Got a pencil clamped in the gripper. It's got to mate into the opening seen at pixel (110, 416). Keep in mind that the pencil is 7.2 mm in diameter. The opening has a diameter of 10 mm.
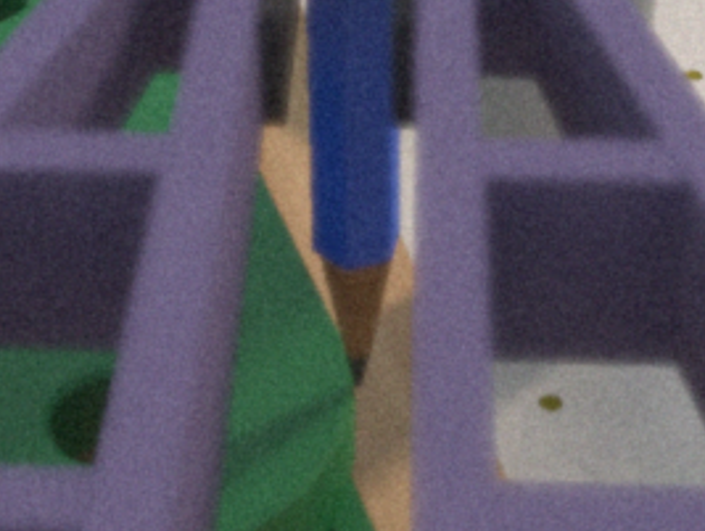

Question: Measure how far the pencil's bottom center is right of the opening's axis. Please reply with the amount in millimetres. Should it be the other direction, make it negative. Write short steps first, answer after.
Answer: Bottom at (358, 383), opening at (110, 416)
Gap along the axis ≈ 0.2 mm
Pushed straight in, it lands at (358, 385)
Its miss has a component of 248.4 px right
Scale that way ≈ 12.43 px/mm
Offset = 248.4 / 12.43 = 20.0 mm
Final answer: 20.0

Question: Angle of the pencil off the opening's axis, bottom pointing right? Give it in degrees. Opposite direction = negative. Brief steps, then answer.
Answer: Bottom at (358, 383)
30 mm back along its center line: (353, 67)
If it were straight, that would be at (353, 68)
The difference has a component of 0.7 px right
At about 13.28 px/mm, that's 0.7 / 13.28 = 0.1 mm
Its top leans asin(0.1 / 30) = 0° that way
Final answer: 0

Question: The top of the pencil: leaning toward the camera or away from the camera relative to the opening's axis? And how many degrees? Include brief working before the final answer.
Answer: If it were straight, the pencil would be seen about 49° from end-on
It's seen about 49° from end-on
Its top leans 49 - 49 = 0°
Final answer: 0°

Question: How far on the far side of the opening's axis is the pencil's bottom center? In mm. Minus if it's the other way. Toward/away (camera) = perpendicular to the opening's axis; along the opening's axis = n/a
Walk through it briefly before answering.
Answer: Bottom at (358, 383), opening at (110, 416)
Gap along the axis ≈ 0.2 mm
Pushed straight in, it lands at (358, 385)
Its miss has a component of 16.9 px away from the camera
Scale that way ≈ 8.68 px/mm
Offset = 16.9 / 8.68 = 1.9 mm
Final answer: 1.9
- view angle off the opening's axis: 48°
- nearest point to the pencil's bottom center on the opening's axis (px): (110, 414)
